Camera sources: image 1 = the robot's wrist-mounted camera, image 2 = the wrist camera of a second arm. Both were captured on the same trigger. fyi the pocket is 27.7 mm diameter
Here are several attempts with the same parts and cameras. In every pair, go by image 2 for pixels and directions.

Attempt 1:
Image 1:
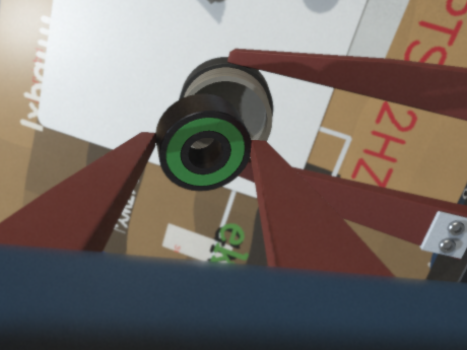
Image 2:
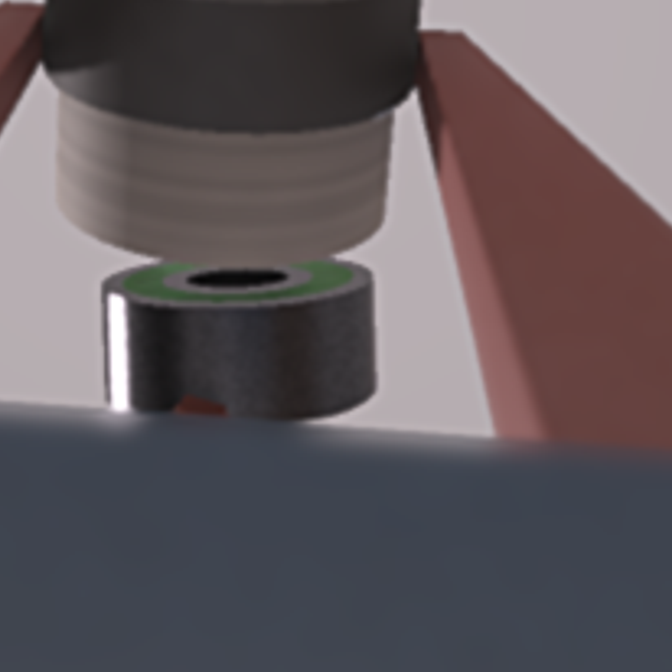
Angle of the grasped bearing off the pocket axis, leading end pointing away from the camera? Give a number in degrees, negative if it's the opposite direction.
14.2
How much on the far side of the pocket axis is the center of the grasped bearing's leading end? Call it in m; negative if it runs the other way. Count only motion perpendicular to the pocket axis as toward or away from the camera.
0.0077
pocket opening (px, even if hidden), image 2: [221, 197]
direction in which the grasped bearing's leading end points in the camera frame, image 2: [-0.04, -1.00, -0.02]

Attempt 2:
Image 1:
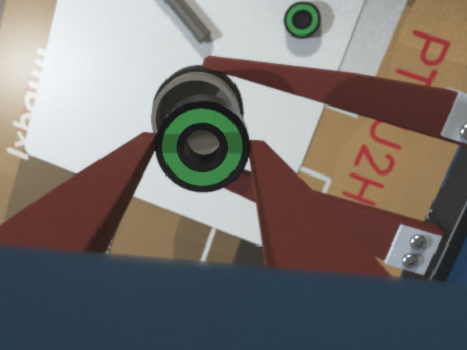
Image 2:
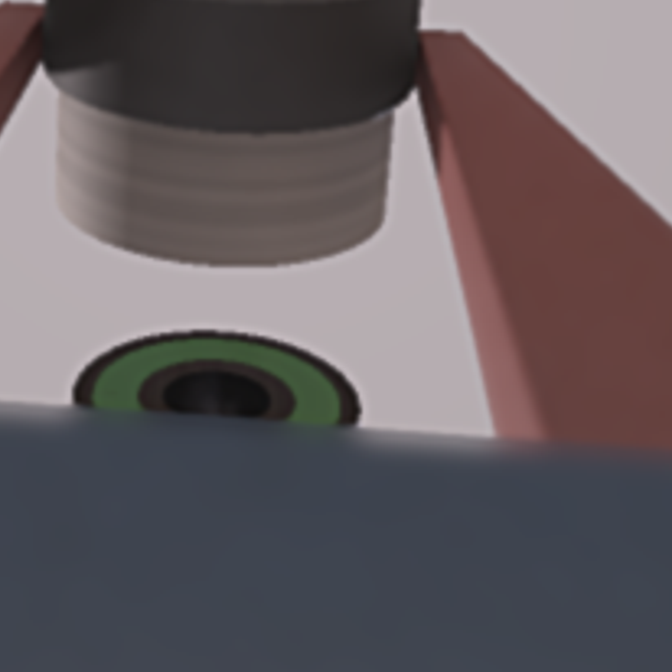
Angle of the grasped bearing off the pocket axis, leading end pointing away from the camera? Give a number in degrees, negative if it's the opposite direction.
0.0
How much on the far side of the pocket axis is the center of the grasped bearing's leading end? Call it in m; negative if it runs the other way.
-0.0041
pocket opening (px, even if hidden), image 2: [221, 197]
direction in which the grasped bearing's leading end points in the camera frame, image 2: [0.06, -0.96, -0.27]
